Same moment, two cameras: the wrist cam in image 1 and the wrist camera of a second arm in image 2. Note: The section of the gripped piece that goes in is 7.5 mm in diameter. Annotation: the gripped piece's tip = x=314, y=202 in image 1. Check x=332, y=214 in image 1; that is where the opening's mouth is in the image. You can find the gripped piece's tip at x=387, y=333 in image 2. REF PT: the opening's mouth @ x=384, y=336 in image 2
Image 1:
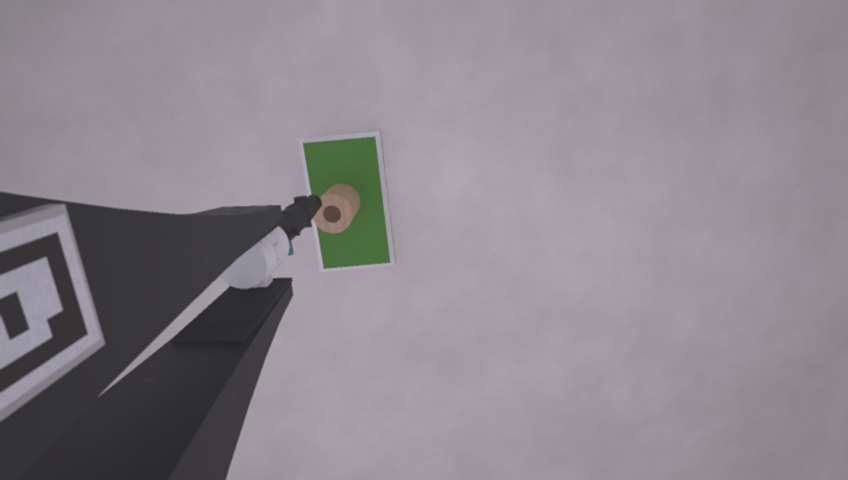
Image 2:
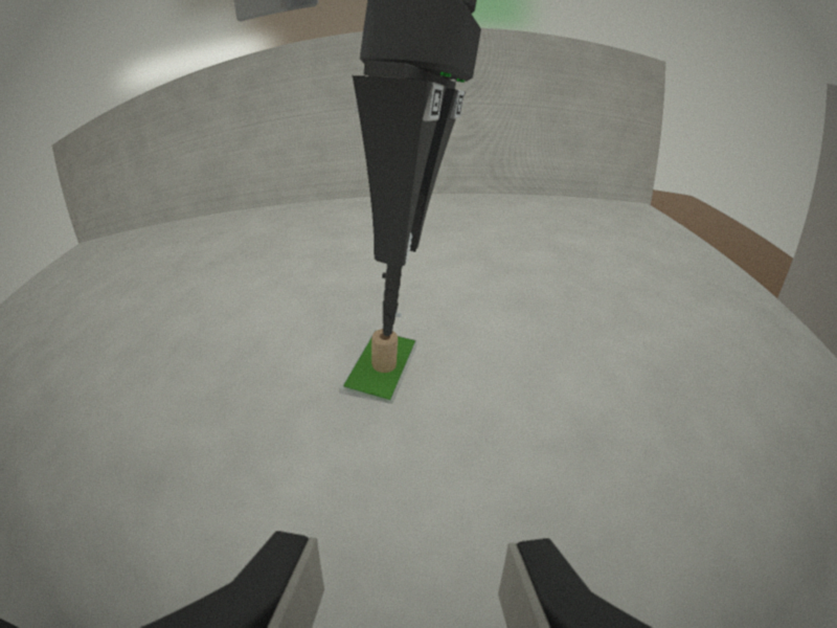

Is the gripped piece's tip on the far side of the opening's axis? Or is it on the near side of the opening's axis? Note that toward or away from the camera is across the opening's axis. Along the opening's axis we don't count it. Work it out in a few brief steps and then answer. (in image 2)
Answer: Image 2: tip at x=387, y=333, opening at x=384, y=336
Image 1: tip at x=314, y=202, opening at x=332, y=214
Let g be the gap along the axis, d the offset away from image 2's camera, and s the offset to the right in image 2
s ≈ 1.6 mm
In image 2 it looks 2.0 mm out along the axis: 0.76 g + 0.65 d = 2.0
In image 1 it looks -9.3 mm across the axis (right is positive): 0.89 d - 0.46 s = -9.3
Solving: g = 10.9 mm, d = -9.6 mm
Answer: near side
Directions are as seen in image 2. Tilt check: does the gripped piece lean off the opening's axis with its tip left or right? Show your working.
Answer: Tip at x=387, y=333
50 mm back along its center line: x=393, y=271
If it were straight, that would be at x=389, y=271
The difference has a component of 3.9 px right
At about 1.62 px/mm, that's 3.9 / 1.62 = 2.4 mm
Its tail end leans asin(2.4 / 50) = 3° that way, so its tip points left
Answer: left
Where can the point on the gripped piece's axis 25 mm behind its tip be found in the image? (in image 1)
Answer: x=297, y=216
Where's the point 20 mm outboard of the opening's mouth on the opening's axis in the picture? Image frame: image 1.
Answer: x=323, y=225
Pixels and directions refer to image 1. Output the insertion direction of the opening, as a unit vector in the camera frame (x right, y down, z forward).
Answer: [-0.03, -0.28, 0.96]
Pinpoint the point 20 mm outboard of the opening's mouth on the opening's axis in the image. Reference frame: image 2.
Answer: x=385, y=314
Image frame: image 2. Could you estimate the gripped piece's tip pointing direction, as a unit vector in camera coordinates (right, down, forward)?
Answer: [-0.13, 0.81, 0.57]
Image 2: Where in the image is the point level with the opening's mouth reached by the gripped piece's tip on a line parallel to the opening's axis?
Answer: x=386, y=345
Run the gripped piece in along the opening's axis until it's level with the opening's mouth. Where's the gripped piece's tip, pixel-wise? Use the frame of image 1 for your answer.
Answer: x=319, y=197
